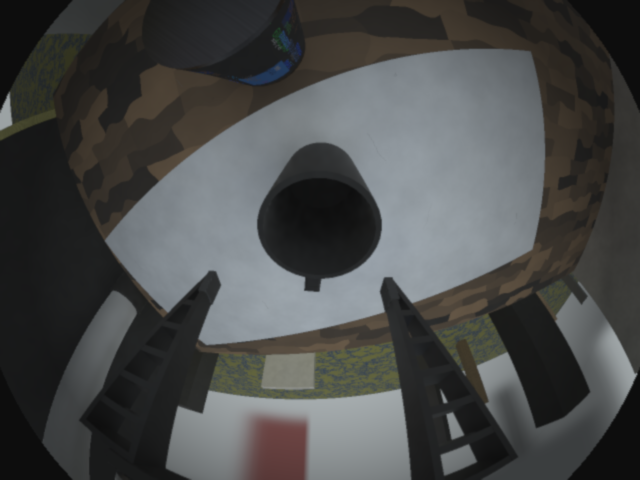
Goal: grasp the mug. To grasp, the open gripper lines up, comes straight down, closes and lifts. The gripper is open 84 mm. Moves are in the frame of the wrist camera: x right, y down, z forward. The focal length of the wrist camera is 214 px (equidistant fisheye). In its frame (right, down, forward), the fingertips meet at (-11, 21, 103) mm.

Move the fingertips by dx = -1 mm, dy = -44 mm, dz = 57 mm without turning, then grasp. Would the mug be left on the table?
Yes.
